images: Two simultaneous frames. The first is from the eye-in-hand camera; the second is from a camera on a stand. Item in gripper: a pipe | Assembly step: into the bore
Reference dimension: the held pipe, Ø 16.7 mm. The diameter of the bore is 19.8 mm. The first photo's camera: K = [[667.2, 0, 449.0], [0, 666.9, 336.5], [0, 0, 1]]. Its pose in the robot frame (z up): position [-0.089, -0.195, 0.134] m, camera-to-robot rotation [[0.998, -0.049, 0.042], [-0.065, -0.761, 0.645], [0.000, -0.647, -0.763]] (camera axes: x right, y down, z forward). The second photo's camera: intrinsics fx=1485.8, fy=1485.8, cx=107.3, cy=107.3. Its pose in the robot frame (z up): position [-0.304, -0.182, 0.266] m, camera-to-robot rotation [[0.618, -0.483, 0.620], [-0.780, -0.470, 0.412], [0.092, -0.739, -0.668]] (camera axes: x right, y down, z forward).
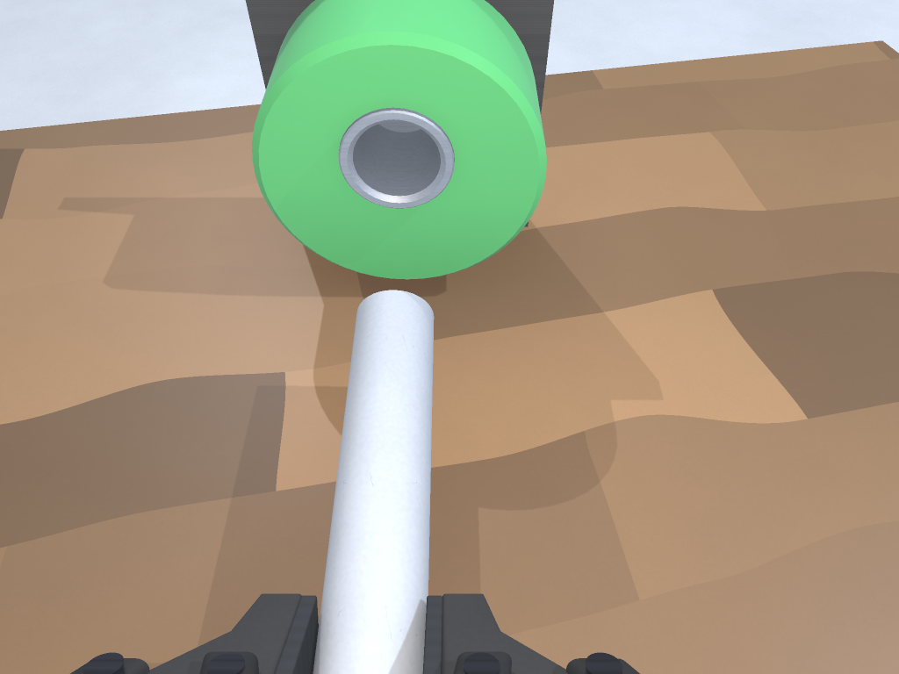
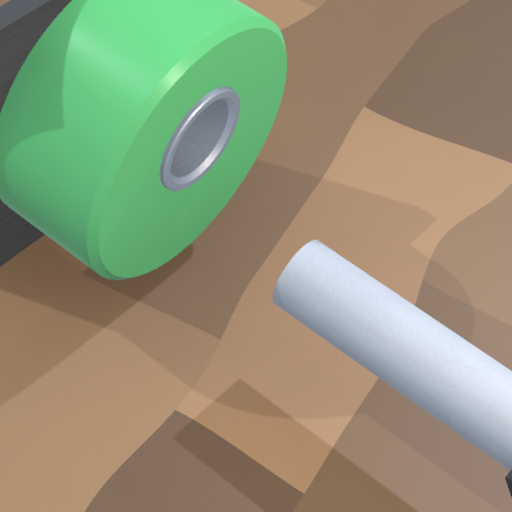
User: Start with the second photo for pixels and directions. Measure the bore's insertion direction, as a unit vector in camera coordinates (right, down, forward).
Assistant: [-0.74, -0.50, 0.45]
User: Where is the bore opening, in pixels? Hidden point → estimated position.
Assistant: [203, 141]
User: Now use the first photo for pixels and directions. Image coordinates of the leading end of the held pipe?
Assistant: [395, 316]
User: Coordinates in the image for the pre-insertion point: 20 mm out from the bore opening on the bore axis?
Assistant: [391, 221]
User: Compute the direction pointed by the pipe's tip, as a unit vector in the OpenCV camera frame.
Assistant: [0.00, -0.76, 0.65]
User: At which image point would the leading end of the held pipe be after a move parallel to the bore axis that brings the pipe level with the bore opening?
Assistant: [401, 227]
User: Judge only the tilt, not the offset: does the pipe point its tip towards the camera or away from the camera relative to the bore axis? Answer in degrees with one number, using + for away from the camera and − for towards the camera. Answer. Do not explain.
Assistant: 0
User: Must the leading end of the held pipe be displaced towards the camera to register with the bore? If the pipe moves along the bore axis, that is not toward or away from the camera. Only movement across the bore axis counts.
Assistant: yes
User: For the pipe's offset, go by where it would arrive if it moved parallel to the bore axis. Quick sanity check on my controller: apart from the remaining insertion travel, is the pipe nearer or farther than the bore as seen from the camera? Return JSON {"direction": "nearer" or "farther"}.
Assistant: {"direction": "farther"}
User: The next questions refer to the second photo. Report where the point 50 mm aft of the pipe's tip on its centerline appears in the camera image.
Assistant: [492, 407]
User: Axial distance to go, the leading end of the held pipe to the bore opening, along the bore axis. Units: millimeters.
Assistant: 29.5 mm
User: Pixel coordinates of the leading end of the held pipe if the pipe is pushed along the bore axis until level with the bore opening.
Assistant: [192, 200]
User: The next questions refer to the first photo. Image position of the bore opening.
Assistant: [396, 163]
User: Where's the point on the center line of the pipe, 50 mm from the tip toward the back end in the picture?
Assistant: [379, 536]
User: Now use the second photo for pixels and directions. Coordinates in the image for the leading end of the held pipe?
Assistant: [296, 272]
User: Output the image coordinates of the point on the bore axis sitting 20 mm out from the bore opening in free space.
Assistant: [275, 189]
